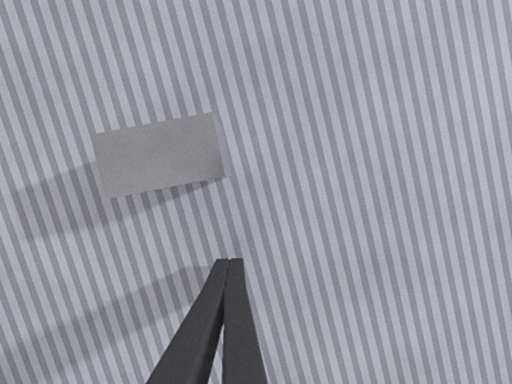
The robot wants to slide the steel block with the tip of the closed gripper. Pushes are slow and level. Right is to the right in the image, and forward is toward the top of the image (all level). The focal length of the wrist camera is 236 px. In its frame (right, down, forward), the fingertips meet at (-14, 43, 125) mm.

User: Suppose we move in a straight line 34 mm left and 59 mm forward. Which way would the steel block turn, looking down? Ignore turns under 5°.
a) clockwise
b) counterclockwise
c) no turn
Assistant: a
